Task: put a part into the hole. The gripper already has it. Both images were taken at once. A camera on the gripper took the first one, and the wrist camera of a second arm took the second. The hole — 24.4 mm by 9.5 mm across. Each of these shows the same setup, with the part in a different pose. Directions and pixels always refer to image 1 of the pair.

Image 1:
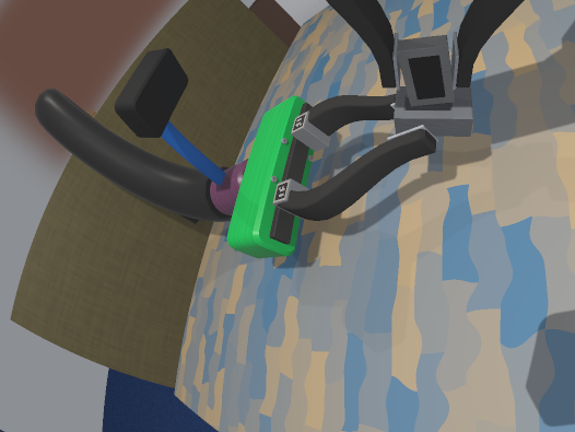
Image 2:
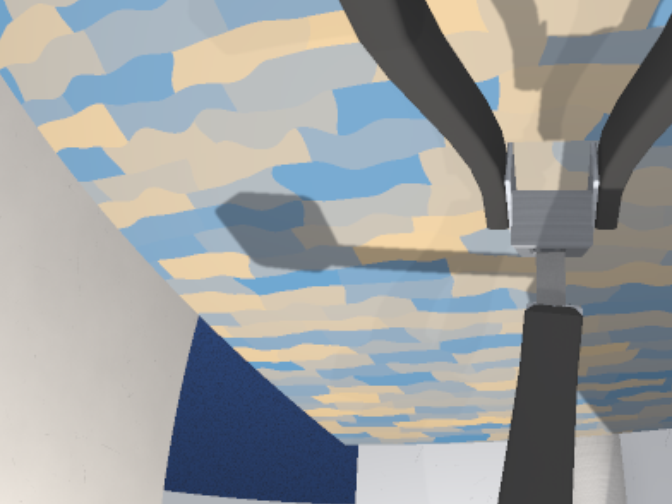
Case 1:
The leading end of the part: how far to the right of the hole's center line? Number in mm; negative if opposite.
2.2
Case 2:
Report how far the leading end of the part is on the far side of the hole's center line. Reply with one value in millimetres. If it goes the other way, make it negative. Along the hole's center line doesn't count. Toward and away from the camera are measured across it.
1.2
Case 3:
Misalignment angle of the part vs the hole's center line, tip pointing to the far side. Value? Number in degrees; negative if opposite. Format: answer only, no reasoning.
-1
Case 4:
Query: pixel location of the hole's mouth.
[428, 102]
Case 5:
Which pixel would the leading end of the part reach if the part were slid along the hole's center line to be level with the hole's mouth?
[432, 101]

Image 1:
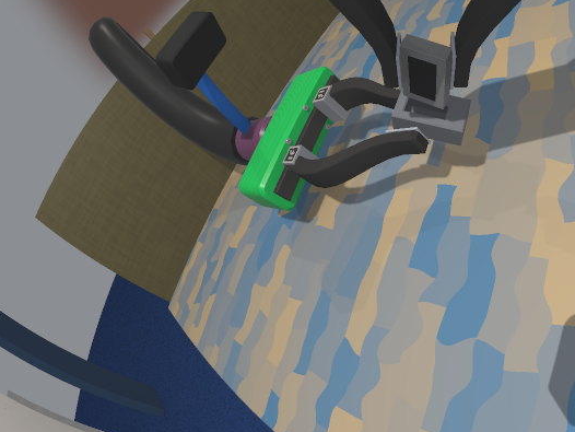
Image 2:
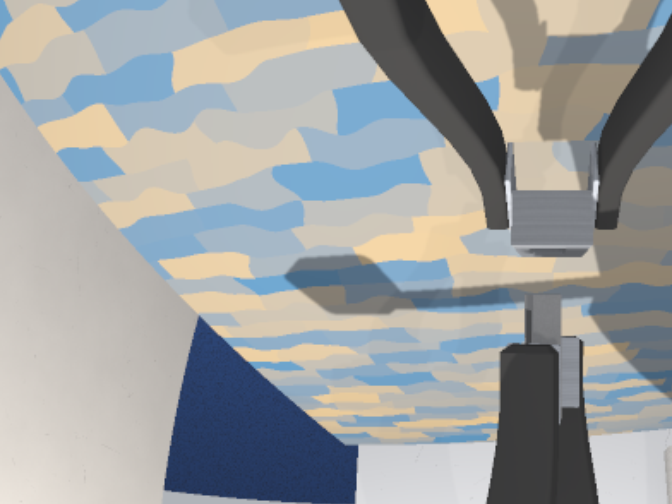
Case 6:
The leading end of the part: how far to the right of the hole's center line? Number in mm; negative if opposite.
-0.1
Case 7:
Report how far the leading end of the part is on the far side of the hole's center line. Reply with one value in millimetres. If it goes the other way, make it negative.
-2.0
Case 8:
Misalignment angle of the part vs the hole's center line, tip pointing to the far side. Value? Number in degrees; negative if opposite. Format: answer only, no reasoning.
0
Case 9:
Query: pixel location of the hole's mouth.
[426, 107]
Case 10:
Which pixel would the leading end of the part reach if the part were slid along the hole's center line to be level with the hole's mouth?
[426, 110]

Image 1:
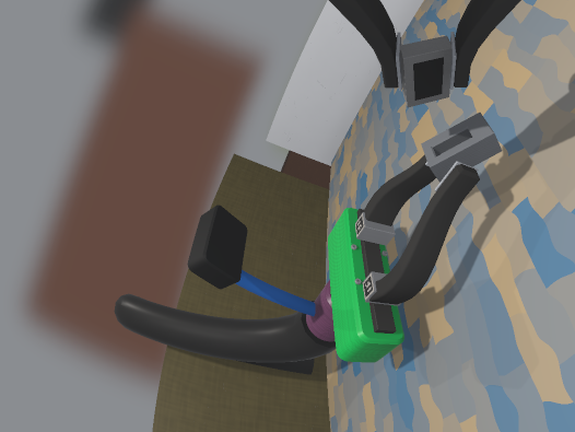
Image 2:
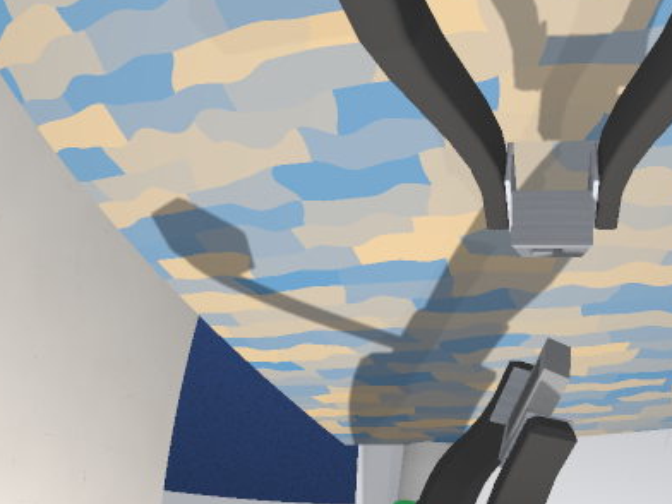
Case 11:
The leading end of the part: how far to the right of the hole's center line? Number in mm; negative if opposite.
-0.1
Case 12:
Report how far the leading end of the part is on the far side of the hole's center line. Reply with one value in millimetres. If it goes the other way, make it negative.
3.5
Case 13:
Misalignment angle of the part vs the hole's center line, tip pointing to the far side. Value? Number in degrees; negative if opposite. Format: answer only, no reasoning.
26
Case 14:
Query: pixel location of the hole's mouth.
[451, 141]
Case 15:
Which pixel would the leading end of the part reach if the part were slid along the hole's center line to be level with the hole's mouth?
[449, 138]

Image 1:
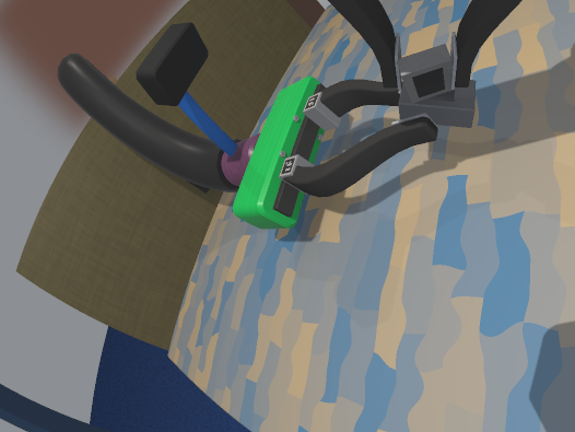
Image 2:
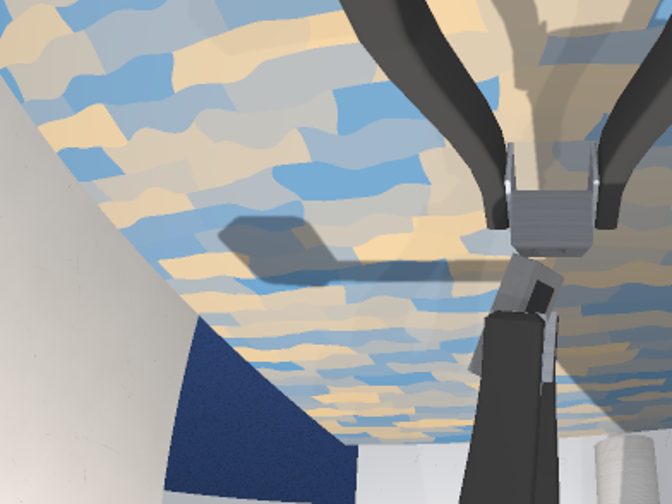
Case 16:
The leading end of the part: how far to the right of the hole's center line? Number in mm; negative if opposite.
-1.7
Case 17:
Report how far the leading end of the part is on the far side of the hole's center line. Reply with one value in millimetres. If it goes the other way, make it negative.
-2.2
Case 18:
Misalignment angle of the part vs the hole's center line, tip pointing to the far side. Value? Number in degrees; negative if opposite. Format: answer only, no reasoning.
21
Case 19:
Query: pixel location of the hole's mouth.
[433, 92]
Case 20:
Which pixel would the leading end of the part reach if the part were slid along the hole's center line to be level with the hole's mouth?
[430, 95]
